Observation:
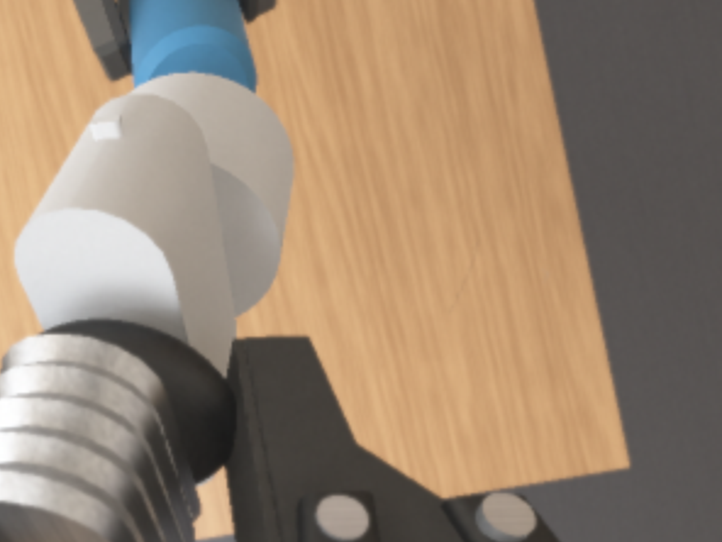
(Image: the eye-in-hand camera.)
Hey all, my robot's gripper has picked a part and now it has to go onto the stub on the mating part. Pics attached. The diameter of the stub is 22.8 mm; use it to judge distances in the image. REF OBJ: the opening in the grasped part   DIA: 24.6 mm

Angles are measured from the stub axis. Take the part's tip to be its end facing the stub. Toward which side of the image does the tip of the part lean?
Right
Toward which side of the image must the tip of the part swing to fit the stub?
Left
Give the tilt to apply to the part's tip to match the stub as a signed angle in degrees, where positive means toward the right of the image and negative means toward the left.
-15°
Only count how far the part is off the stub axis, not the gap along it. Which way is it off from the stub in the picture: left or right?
Left
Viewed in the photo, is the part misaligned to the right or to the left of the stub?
Left
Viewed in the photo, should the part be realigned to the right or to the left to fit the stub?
Right
